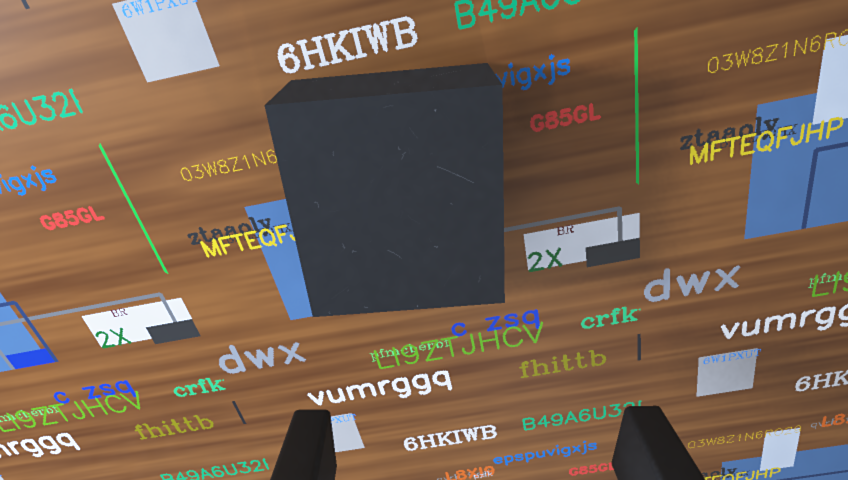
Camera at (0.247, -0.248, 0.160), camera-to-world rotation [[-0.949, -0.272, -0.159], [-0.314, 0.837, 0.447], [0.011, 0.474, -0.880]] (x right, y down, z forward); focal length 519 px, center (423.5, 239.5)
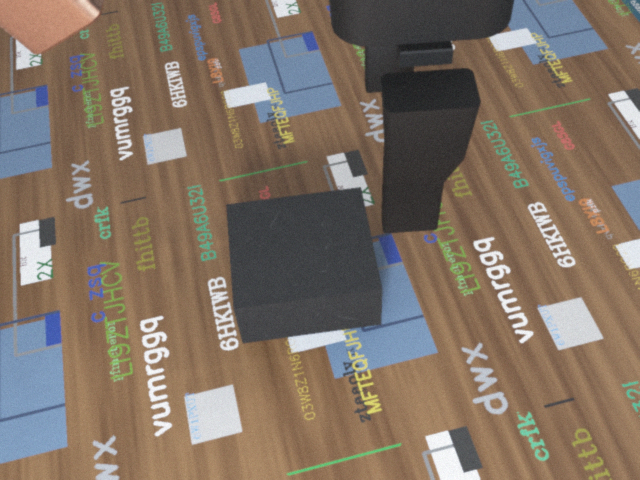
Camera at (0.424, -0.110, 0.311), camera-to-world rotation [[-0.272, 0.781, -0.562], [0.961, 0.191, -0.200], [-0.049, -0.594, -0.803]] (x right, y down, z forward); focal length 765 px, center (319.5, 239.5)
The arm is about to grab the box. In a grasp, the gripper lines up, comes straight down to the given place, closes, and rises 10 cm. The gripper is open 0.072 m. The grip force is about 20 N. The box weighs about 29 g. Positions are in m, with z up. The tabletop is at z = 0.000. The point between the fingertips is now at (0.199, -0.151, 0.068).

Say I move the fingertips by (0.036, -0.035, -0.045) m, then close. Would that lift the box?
Yes

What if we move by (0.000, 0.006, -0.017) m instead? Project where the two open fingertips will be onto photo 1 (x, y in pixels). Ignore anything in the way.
(336, 407) and (586, 404)

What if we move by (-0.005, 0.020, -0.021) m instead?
(343, 431) and (577, 428)

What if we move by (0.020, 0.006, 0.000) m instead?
(252, 438) and (538, 435)
